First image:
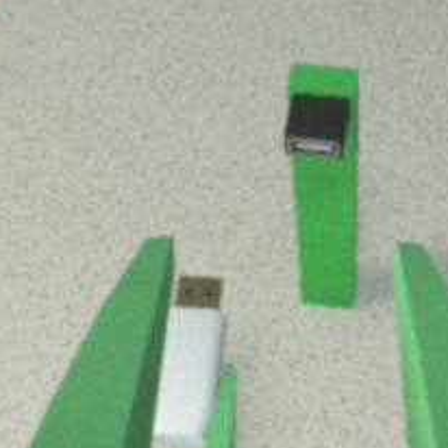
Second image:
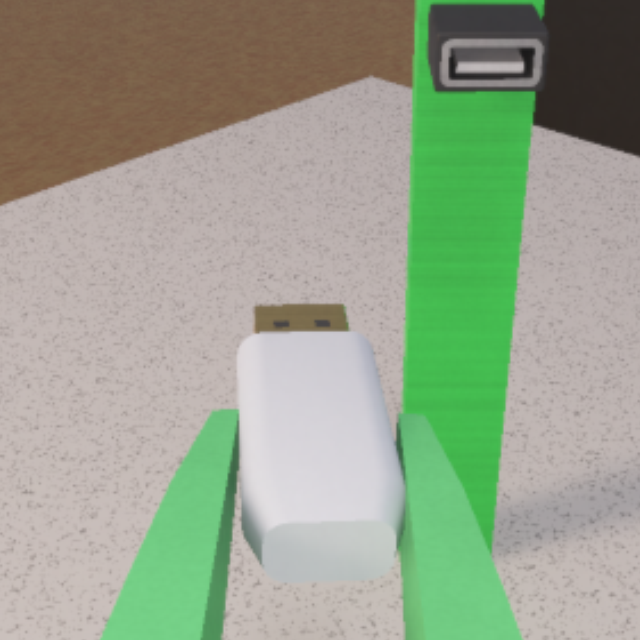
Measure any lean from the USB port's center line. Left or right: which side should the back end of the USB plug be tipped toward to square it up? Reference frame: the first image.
Left
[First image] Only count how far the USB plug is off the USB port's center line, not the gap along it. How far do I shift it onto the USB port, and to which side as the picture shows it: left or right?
22.3 mm to the right
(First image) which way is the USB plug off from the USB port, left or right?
left
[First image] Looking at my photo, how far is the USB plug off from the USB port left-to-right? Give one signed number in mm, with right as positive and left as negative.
-22.3 mm
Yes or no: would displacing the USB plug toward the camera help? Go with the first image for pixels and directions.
Yes
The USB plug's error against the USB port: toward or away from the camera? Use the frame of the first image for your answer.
Away
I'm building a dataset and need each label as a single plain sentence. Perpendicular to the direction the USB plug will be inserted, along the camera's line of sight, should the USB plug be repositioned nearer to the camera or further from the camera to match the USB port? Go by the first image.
It should be repositioned nearer to the camera.
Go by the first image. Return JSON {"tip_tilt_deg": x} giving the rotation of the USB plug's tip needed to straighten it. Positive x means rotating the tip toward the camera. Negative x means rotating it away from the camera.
{"tip_tilt_deg": 3}
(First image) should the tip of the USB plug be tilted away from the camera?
no
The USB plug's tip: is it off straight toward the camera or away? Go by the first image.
Away, by 3°.
